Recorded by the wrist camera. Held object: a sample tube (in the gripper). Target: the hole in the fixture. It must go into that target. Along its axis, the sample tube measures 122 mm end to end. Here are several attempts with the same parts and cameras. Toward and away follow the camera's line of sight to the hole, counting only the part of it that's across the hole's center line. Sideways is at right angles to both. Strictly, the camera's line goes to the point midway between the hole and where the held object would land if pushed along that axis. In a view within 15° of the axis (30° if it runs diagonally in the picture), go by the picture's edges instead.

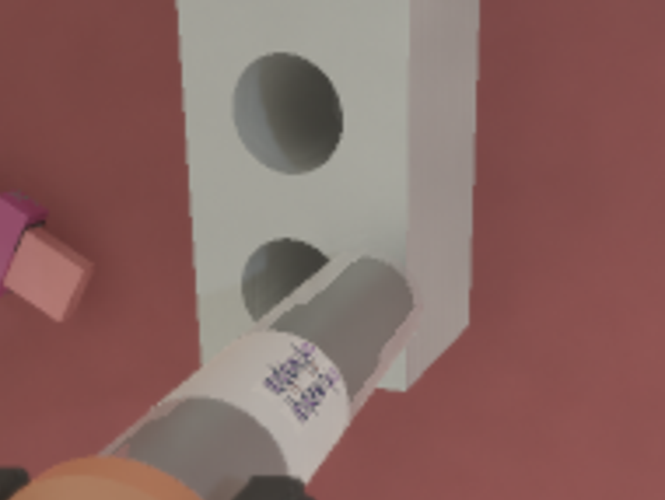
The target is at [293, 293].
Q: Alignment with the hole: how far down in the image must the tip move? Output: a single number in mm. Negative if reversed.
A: -0.1
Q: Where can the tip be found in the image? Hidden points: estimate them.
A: [370, 300]

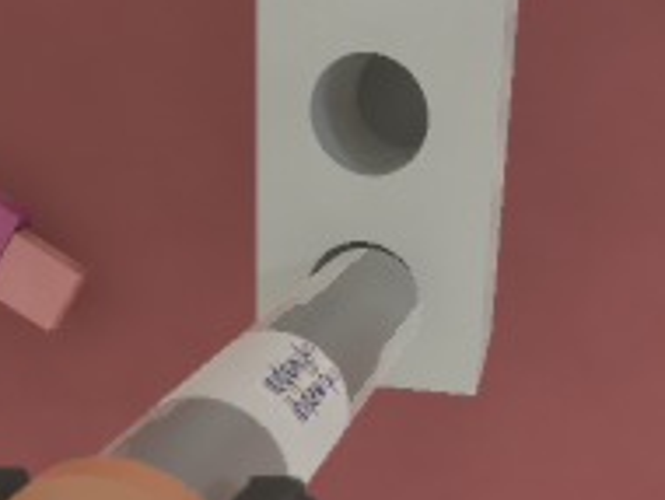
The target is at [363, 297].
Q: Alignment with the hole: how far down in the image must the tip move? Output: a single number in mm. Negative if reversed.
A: -0.5
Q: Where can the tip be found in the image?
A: [370, 300]

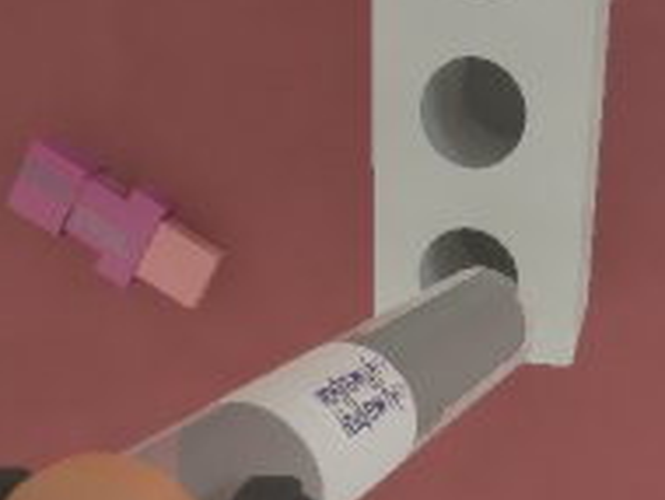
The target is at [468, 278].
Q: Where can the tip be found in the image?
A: [485, 321]

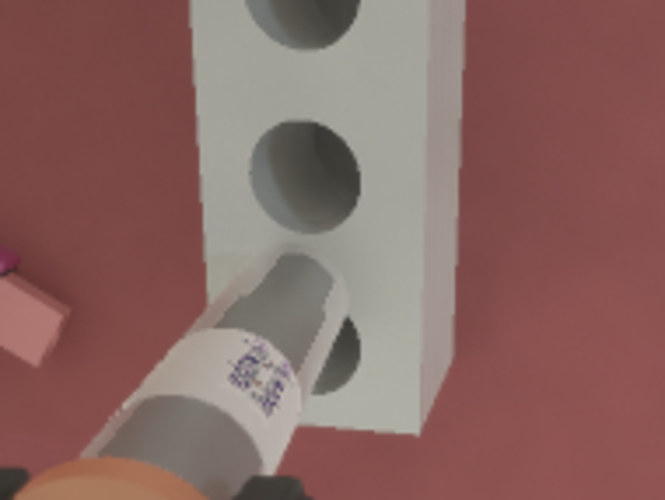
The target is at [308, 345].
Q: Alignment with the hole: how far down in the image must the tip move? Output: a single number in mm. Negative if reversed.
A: 14.3
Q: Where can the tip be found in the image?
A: [294, 295]
